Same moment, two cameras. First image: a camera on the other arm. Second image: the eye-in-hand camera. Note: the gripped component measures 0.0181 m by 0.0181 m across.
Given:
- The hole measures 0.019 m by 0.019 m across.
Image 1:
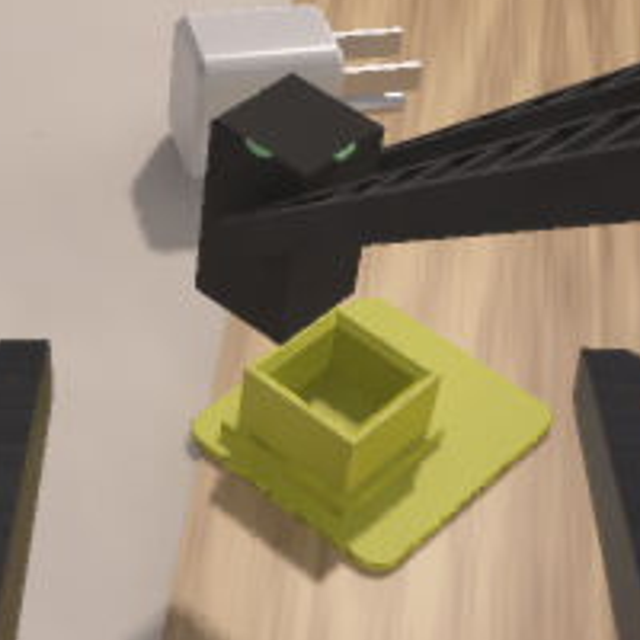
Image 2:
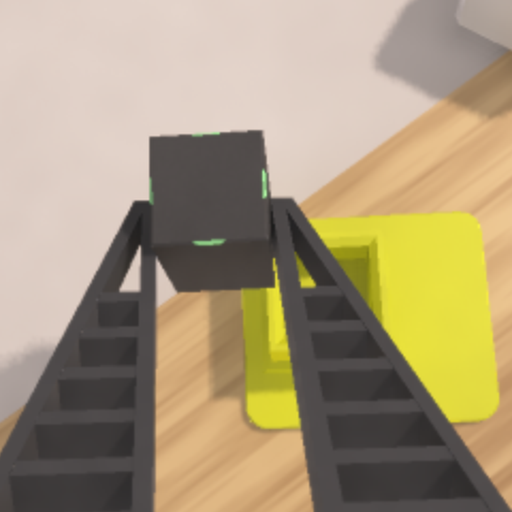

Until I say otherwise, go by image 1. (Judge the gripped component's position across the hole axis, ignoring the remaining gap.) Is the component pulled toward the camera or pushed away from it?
pulled
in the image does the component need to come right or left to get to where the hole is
right
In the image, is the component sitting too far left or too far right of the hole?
Left
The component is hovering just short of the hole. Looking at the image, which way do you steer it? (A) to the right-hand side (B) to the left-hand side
A
